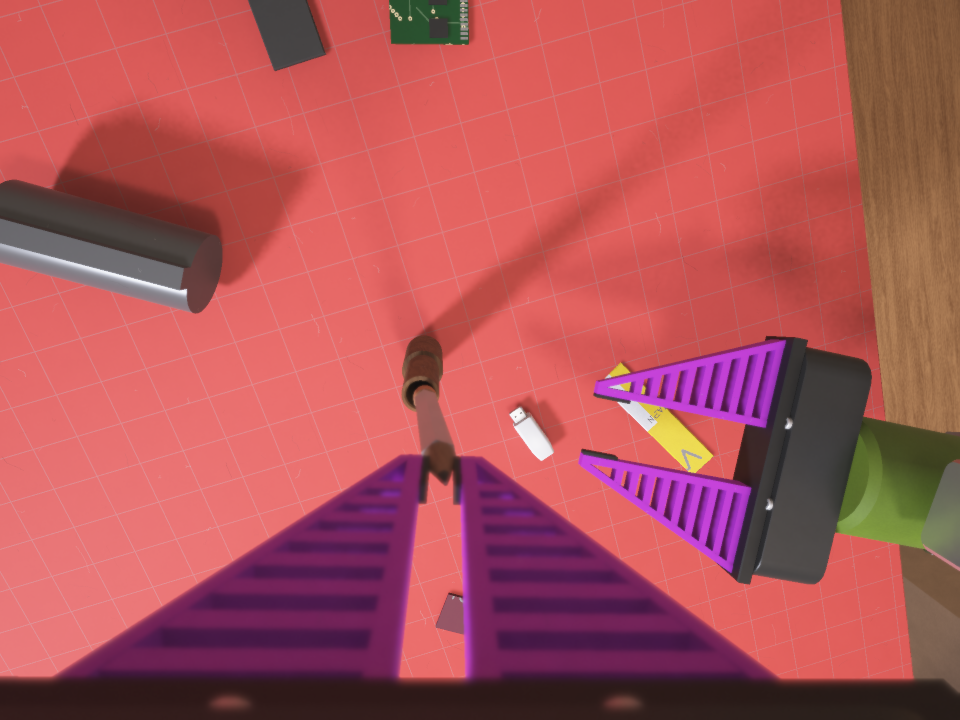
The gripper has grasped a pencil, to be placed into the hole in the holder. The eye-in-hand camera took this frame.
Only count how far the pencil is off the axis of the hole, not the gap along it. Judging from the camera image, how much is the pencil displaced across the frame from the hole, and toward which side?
2 mm toward the right
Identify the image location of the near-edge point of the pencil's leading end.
(425, 387)
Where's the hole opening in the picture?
(420, 394)
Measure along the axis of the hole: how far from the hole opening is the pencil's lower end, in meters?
0.002 m
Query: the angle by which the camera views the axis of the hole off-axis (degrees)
17°
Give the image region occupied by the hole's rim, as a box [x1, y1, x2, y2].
[405, 380, 434, 408]
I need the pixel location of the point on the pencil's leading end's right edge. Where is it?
(433, 396)
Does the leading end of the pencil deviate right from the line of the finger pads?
no
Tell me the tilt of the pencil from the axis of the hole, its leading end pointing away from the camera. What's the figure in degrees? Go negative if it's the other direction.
8
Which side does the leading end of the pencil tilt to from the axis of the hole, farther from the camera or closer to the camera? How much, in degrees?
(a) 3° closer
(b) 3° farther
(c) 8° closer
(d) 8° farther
d
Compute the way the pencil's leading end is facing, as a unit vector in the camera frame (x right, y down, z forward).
[-0.14, -0.08, 0.99]
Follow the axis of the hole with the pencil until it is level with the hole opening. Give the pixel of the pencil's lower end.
(424, 394)
